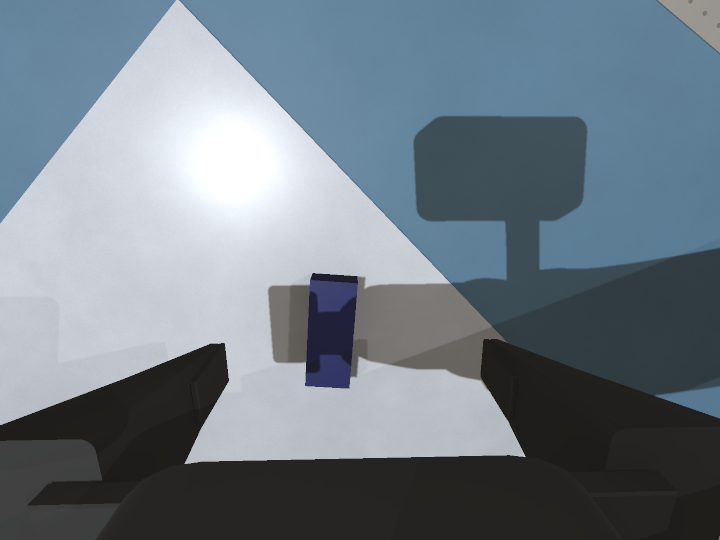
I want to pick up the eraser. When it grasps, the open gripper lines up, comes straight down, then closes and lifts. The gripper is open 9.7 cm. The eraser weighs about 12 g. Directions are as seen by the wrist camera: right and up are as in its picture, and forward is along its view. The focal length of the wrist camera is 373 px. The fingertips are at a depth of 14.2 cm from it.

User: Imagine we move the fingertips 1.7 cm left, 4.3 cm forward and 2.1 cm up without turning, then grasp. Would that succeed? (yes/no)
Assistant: yes

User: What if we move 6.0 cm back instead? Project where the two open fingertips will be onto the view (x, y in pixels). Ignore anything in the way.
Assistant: (130, 429) and (568, 420)

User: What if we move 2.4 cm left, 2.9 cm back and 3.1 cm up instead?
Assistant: (113, 283) and (434, 279)

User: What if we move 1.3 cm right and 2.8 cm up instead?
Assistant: (261, 288) and (515, 284)

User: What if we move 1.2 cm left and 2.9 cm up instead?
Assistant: (195, 286) and (449, 283)

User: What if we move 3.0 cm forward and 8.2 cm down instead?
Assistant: (250, 525) and (460, 520)

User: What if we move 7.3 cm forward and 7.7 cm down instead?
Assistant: (272, 463) and (440, 460)
